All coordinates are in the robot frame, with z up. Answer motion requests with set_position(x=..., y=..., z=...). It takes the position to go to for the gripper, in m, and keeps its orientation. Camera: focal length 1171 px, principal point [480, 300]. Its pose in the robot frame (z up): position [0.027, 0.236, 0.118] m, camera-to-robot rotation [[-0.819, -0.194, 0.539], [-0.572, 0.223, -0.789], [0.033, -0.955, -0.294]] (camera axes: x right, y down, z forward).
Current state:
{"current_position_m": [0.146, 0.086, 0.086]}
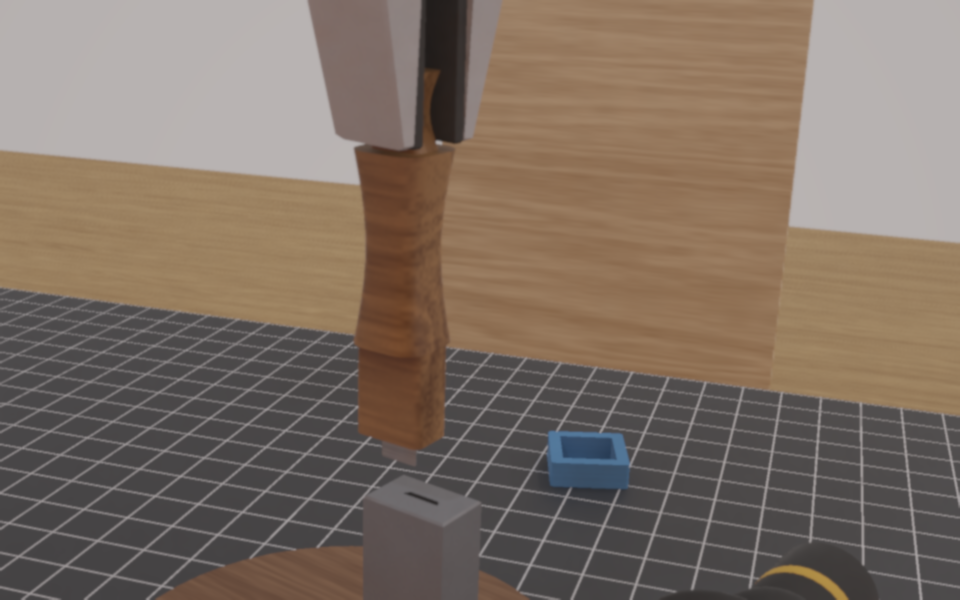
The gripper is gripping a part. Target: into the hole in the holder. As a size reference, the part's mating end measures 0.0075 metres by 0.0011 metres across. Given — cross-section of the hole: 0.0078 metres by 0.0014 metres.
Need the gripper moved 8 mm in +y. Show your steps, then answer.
Now at [0.146, 0.086, 0.086]
Move by [0.000, 0.008, 0.000]
x: 0.146 + 0.000 = 0.146
y: 0.086 + 0.008 = 0.094
z: 0.086 + 0.000 = 0.086
Answer: set_position(x=0.146, y=0.094, z=0.086)
